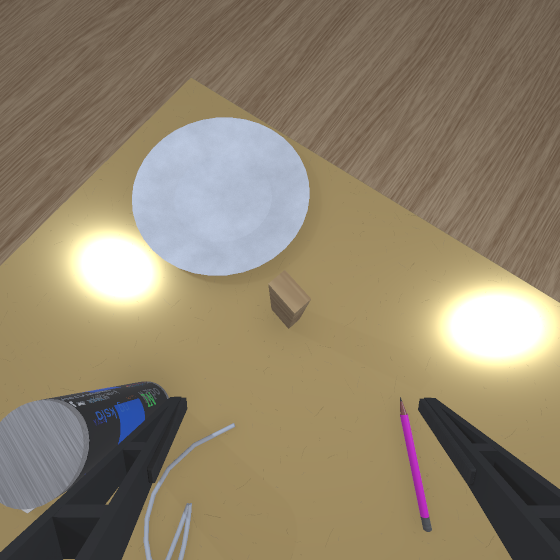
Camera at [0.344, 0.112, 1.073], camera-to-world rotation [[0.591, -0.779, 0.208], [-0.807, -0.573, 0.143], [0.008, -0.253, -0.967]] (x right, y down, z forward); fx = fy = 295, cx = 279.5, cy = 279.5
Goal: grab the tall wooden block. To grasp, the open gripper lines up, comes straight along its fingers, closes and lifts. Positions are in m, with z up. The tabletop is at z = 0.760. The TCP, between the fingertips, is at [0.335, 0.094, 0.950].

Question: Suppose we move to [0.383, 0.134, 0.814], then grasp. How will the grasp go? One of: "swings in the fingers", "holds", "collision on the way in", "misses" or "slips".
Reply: holds

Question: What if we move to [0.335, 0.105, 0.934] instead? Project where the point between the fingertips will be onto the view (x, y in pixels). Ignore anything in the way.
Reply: [279, 382]

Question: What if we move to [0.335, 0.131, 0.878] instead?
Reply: [246, 350]
